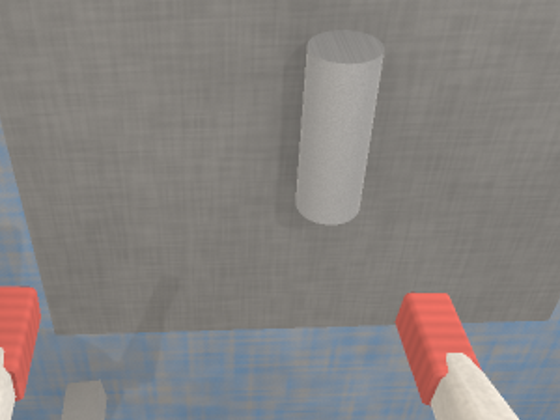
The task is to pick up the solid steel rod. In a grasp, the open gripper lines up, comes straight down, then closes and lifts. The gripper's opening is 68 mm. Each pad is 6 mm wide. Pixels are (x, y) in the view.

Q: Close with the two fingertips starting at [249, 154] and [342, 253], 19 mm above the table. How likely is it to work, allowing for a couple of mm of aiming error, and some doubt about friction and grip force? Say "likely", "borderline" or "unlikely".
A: unlikely
